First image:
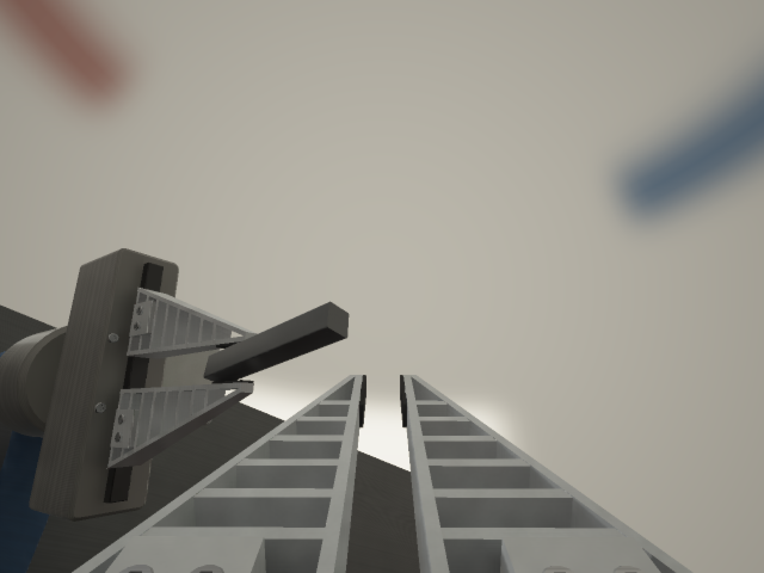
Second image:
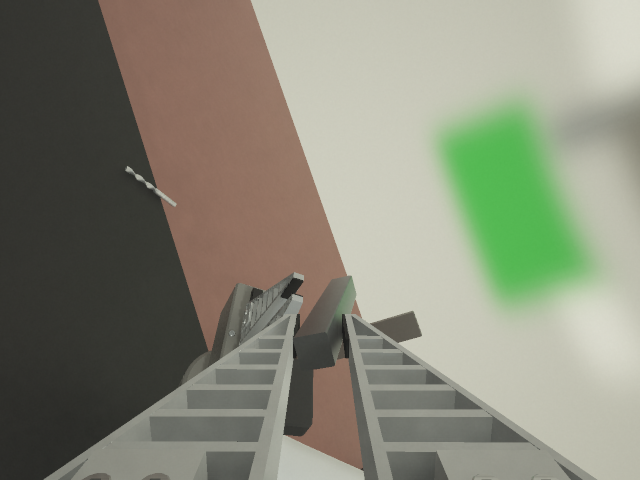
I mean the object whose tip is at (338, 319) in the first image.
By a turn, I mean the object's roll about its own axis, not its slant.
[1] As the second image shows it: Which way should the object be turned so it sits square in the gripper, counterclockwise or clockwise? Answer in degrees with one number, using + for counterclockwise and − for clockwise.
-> -15.1
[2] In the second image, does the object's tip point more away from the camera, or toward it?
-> away
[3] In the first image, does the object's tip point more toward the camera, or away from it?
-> toward
